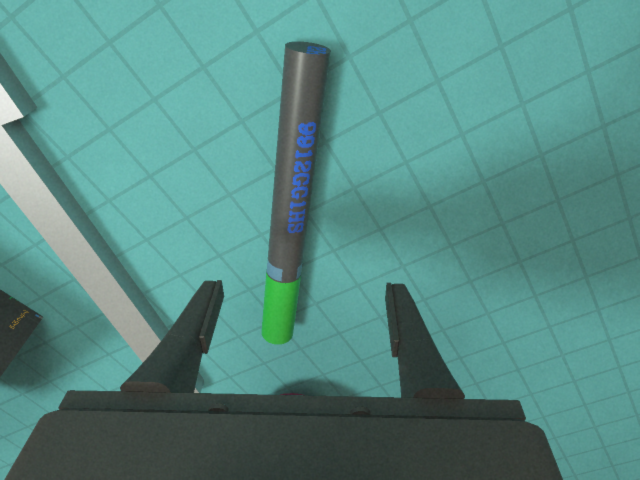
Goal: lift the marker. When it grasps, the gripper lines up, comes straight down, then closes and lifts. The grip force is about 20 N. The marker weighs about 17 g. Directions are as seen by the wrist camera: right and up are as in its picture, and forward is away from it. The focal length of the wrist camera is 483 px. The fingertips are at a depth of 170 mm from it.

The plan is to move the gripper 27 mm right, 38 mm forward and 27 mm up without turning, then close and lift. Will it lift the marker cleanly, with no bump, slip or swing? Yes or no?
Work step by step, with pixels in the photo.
Open fingertips: (302, 215) and (435, 217)
Their height above the table: 6 mm
Way in: a finger hits the marker at (288, 222).
Answer: No

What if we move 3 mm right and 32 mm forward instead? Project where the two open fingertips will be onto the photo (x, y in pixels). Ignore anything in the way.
(246, 280) and (382, 282)

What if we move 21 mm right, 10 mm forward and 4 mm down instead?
(284, 294) and (437, 297)
